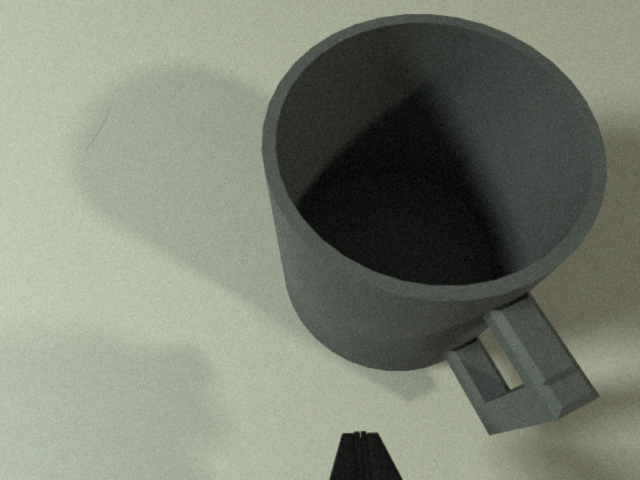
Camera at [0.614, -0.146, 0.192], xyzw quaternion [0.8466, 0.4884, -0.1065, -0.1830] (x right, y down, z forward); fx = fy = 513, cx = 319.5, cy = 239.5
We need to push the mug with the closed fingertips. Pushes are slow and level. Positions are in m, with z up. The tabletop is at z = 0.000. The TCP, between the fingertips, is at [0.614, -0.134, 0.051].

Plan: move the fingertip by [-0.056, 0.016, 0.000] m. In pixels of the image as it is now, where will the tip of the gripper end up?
[307, 244]

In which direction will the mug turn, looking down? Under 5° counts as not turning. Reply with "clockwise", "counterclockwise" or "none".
clockwise

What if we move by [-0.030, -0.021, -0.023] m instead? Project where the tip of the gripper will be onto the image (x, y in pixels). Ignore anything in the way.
[247, 396]

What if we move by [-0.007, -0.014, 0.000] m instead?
[298, 453]

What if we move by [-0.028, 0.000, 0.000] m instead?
[305, 352]
